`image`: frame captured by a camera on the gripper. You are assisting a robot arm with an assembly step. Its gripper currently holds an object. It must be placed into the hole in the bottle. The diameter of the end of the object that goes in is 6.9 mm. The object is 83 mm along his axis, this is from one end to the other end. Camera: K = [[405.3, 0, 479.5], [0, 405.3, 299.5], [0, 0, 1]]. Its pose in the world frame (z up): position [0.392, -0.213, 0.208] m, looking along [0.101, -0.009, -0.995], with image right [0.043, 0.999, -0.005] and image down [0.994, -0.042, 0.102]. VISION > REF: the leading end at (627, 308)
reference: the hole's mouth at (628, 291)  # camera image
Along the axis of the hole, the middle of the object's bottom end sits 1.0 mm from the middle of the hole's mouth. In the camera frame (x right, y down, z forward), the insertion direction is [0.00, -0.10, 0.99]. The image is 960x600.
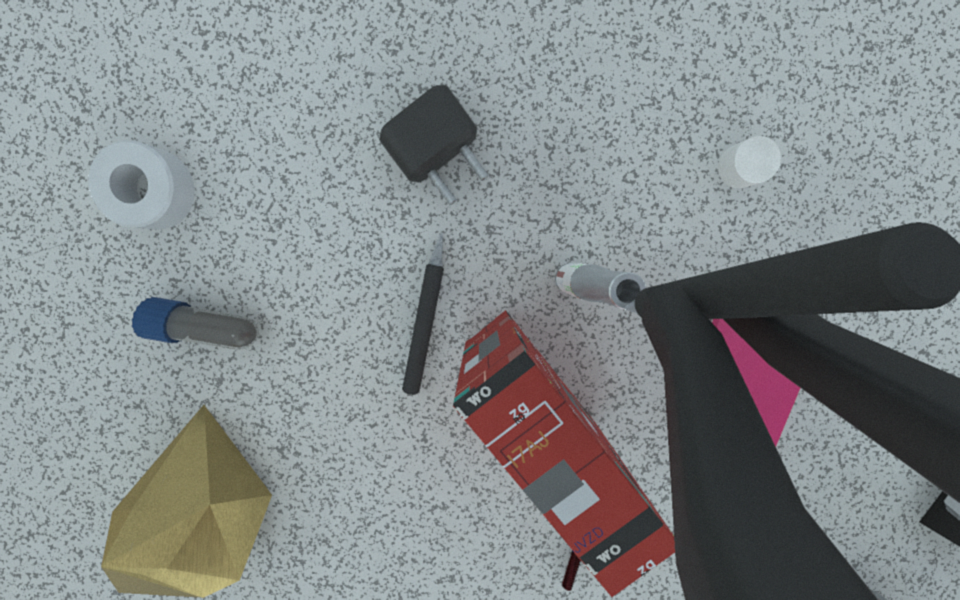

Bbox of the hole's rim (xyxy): [615, 279, 640, 303]
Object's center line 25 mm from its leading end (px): (665, 302)
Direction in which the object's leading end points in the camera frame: [-0.01, 0.07, 1.00]
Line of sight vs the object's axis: 21 deg
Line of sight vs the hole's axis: 20 deg
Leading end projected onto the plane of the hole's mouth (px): (626, 307)
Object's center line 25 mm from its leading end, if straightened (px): (663, 320)
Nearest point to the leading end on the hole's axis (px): (629, 291)
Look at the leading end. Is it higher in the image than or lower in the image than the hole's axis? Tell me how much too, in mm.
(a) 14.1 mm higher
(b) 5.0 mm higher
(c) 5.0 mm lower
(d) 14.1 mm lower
c
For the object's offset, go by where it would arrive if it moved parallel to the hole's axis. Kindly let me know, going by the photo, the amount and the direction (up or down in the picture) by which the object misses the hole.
Down, 5.0 mm
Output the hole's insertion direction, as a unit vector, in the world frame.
[0.00, 0.00, -1.00]
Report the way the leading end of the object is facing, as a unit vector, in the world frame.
[0.17, -0.03, -0.98]
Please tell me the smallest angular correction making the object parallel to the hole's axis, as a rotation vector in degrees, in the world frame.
[1, 10, 0]
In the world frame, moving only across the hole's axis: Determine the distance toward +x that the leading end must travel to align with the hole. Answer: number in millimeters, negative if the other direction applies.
-5.0
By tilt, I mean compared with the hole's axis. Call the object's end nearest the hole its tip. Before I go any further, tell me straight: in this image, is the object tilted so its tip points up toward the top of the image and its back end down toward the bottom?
No
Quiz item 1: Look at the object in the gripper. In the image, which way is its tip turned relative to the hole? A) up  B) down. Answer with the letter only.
B
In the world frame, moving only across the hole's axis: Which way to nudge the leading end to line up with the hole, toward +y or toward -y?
+y
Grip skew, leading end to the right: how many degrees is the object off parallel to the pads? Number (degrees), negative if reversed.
-2
